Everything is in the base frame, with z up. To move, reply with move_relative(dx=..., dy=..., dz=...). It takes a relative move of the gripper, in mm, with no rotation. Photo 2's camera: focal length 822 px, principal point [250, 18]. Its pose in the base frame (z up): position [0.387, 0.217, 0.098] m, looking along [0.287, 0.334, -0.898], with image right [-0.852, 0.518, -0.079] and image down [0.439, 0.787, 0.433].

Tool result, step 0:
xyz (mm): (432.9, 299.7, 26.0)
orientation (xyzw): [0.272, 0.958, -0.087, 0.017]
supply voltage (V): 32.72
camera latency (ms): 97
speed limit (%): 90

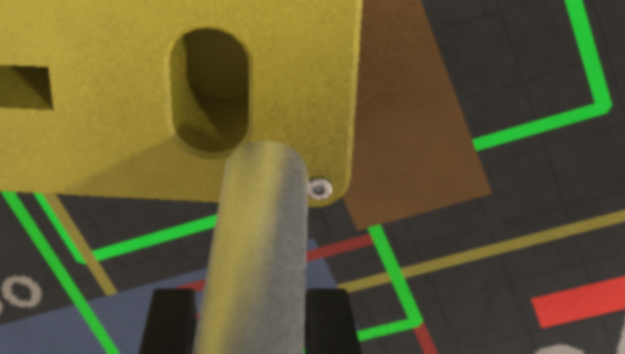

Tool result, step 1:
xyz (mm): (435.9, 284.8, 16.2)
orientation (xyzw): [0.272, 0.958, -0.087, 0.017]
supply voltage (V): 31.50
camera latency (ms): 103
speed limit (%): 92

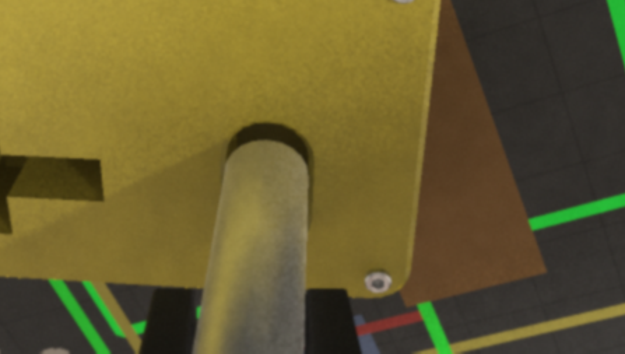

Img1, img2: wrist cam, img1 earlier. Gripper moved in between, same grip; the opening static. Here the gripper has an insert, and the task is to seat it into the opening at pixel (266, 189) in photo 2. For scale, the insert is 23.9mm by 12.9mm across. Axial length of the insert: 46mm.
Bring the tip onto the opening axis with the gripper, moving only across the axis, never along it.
move_relative(dx=0.2, dy=0.0, dz=0.0)
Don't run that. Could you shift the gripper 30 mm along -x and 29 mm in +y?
move_relative(dx=-30.0, dy=29.0, dz=0.0)
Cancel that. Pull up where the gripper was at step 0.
(432.9, 299.7, 26.0)
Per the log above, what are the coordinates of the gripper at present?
(435.9, 284.8, 16.2)
